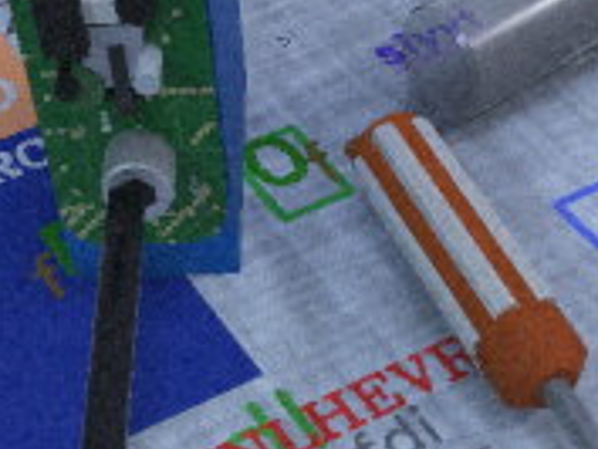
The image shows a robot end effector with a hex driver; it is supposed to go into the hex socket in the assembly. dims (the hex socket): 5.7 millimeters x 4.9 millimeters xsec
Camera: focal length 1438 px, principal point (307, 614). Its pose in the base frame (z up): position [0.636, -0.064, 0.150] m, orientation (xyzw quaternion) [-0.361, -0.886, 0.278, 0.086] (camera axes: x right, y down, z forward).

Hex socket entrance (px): (137, 194)
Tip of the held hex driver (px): (127, 196)
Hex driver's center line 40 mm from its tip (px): (105, 426)
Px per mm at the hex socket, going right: 7.6
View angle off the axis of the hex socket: 40.4°
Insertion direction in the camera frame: [-0.01, -0.83, 0.56]
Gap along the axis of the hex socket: 1 mm
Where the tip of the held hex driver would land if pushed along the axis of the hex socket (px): (127, 190)
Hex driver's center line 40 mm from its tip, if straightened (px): (105, 426)
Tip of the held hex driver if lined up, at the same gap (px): (136, 200)

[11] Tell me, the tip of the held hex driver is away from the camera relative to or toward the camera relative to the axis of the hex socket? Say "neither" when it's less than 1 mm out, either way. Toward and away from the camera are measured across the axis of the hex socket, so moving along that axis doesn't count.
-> neither

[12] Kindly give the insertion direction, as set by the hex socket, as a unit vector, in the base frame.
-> [-0.68, -0.73, 0.00]

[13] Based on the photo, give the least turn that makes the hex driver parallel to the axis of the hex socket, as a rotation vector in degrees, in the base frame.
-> [0, 0, 0]
